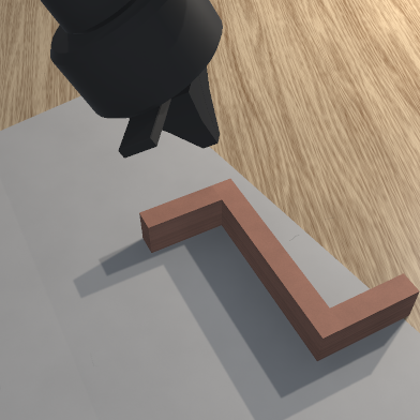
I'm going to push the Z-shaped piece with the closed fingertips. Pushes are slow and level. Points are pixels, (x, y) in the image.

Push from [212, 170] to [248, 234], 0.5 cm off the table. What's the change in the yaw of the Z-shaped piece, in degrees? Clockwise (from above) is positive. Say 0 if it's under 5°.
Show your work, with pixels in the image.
In the image, it goes mostly down.
The center of mass is at [270, 262]. Projected to the push's height, it's at [269, 270].
The push's line passes through the center of mass.
Pushing down, through the center of mass, slides it with almost no turn.
Answer: 0
